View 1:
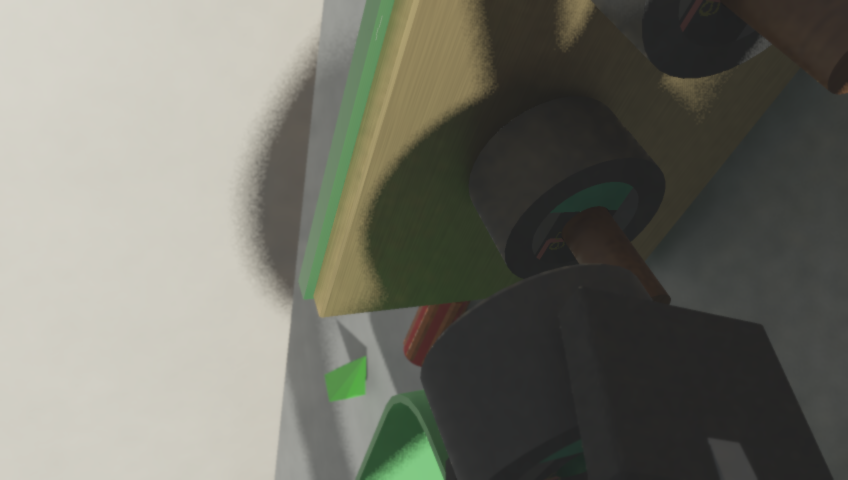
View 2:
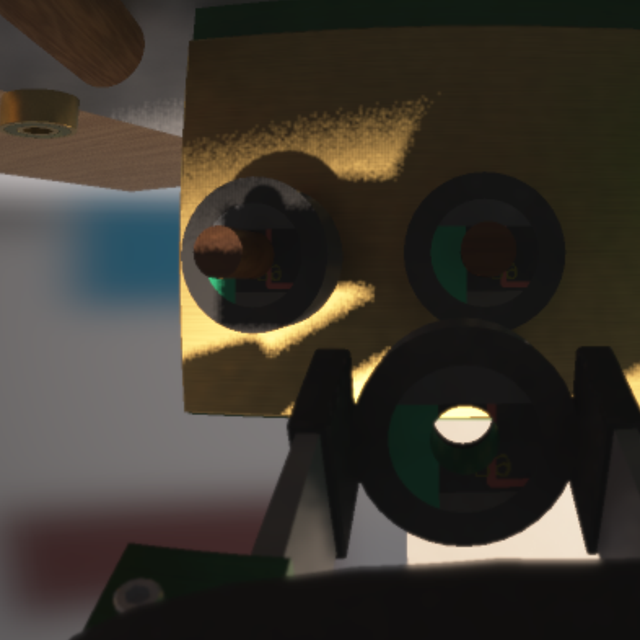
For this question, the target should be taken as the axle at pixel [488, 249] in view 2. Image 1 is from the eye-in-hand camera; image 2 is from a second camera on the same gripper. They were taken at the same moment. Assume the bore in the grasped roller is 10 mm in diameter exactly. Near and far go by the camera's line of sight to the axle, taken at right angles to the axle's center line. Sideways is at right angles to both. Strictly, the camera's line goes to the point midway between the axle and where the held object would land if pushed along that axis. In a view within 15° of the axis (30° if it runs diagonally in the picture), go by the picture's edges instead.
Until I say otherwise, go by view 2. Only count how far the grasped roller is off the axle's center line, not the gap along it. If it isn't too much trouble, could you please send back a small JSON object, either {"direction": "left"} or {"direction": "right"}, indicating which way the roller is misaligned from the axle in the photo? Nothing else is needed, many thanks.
{"direction": "left"}
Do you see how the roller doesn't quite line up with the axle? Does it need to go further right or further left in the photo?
It needs to go further right.
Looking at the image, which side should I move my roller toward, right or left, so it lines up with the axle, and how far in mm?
Right, 4.5 mm
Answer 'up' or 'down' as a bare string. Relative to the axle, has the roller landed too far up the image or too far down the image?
down
